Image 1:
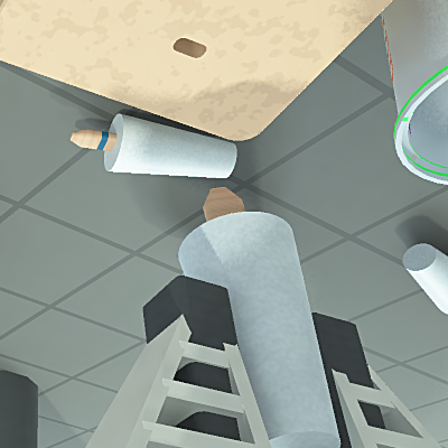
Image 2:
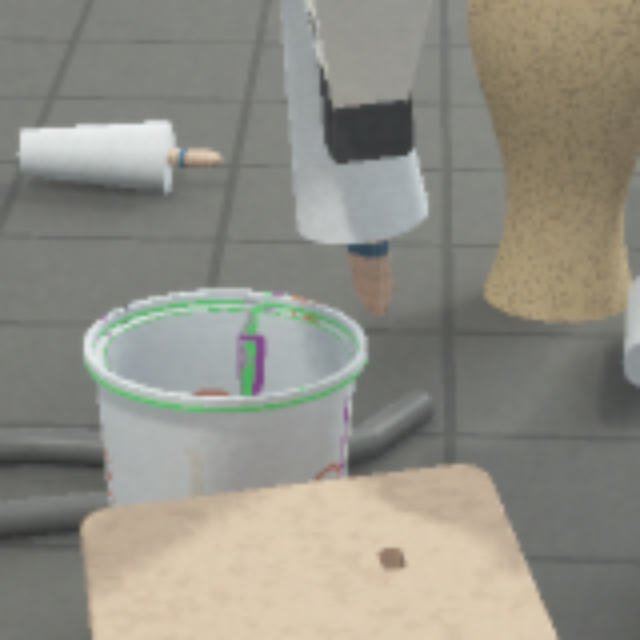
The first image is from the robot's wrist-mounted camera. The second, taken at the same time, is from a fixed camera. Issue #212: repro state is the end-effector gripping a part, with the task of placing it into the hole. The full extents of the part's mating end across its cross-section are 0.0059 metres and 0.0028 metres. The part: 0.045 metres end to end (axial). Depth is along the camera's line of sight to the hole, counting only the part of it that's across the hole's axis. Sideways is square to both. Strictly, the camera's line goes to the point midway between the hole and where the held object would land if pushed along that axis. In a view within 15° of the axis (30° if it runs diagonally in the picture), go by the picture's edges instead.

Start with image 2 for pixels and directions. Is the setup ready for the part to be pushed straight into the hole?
Not yet. Tilt the part's rear end 5° to the right, pivoting on its tip. Turn it 32° clockwise, as seen from its rear end. Then push it straight in.
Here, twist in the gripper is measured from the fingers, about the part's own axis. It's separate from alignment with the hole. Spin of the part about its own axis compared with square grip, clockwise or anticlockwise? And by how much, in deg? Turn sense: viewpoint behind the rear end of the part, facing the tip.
32° anticlockwise
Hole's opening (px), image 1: [189, 48]
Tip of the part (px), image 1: [218, 190]
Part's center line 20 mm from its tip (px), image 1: [247, 289]
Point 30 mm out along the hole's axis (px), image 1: [214, 171]
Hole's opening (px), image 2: [391, 559]
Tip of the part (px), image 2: [377, 312]
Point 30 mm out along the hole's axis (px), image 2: [379, 342]
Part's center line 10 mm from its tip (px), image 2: [365, 234]
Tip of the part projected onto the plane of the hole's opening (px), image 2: [391, 559]
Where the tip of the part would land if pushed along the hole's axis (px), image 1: [189, 48]
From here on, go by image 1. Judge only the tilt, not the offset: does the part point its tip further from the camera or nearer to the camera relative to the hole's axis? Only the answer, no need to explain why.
Further
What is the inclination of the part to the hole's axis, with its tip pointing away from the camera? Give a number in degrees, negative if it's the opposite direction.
4
